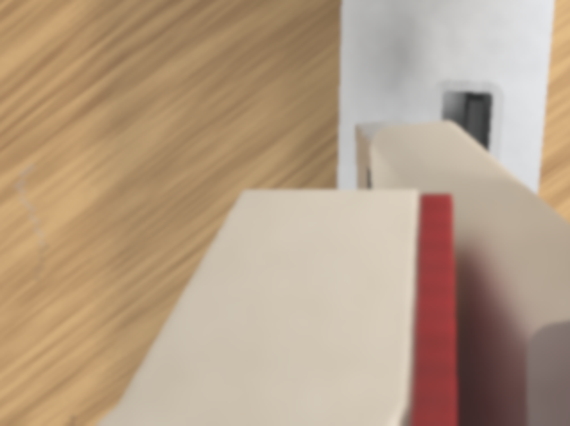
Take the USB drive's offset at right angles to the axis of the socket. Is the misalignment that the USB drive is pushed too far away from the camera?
No
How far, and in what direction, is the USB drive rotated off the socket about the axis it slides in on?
2.9 degrees counterclockwise
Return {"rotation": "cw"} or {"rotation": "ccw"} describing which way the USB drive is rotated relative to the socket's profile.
{"rotation": "ccw"}
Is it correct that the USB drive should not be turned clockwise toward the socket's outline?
No
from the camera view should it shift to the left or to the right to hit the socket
to the right
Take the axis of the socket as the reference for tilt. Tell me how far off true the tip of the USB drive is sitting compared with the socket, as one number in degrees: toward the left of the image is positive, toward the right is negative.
16.0°
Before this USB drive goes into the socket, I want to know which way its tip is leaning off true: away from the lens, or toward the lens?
Away from the lens
